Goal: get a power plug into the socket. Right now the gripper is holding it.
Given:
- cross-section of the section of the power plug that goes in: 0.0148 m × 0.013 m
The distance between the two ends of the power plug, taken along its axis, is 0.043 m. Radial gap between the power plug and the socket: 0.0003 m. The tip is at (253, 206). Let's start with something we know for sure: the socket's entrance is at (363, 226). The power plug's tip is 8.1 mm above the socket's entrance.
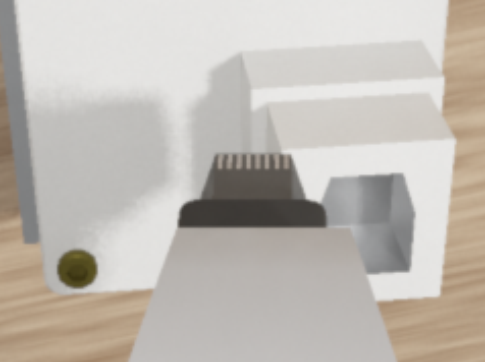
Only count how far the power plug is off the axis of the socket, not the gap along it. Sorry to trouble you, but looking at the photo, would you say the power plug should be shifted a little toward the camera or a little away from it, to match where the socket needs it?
away
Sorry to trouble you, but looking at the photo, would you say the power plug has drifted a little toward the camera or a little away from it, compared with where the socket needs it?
toward
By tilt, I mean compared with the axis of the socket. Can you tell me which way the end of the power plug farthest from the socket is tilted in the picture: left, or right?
Left
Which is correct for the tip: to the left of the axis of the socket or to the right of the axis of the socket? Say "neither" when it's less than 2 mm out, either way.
left
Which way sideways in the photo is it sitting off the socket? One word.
left
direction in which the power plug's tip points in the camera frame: [0.07, -0.58, 0.81]
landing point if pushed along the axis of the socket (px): (245, 175)
